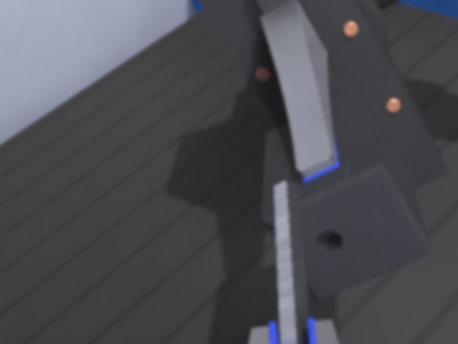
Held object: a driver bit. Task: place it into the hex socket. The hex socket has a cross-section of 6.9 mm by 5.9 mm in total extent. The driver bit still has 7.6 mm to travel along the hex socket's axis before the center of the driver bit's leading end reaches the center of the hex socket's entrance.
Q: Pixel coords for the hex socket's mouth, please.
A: x=329, y=242
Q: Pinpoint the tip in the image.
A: x=286, y=190
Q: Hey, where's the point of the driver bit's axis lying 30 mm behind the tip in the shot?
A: x=293, y=302
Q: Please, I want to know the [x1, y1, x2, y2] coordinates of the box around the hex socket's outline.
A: [316, 230, 341, 253]
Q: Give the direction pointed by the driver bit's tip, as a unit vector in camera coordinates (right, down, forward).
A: [-0.01, -0.47, 0.88]
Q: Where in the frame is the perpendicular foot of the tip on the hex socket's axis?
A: x=331, y=262
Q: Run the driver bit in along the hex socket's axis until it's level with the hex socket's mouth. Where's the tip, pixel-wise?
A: x=285, y=171
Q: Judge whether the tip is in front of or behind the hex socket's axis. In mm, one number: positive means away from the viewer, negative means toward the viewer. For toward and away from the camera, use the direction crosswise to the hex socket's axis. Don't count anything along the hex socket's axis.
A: -20.0
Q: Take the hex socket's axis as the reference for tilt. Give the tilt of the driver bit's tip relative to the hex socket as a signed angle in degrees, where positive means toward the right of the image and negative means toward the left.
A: -2°
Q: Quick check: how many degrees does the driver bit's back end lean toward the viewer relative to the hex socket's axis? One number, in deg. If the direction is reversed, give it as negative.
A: -9
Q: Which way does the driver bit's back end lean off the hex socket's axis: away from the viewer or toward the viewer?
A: away
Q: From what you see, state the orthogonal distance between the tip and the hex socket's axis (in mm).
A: 22.0 mm
